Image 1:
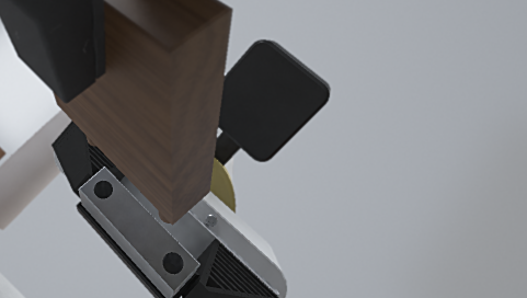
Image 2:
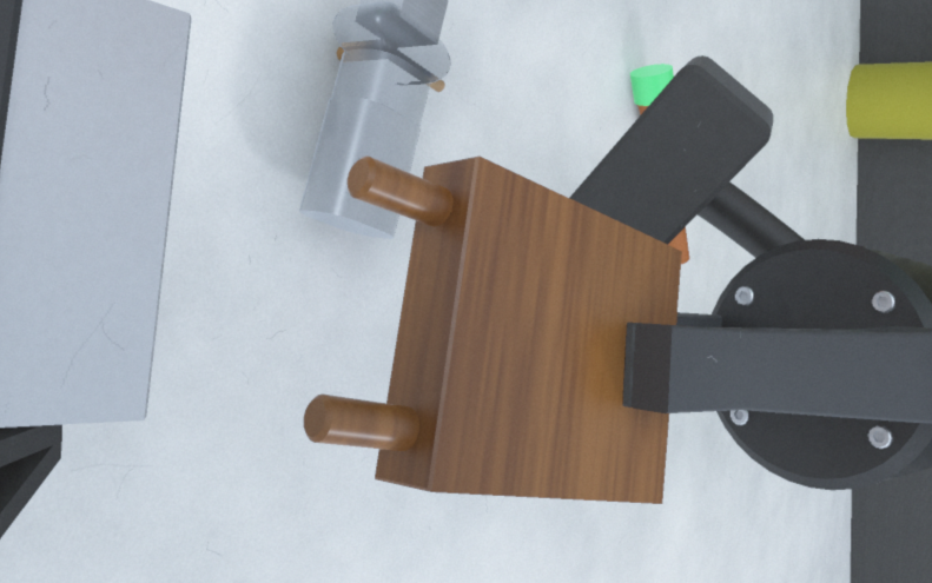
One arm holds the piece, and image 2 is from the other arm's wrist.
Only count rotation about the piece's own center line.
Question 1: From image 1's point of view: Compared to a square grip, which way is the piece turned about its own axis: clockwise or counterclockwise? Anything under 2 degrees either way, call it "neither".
clockwise
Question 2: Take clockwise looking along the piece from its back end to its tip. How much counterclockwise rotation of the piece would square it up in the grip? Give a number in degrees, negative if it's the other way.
3
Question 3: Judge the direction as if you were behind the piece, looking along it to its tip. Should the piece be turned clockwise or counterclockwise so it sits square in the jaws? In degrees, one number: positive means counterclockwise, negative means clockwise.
3
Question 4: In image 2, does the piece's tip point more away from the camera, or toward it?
toward
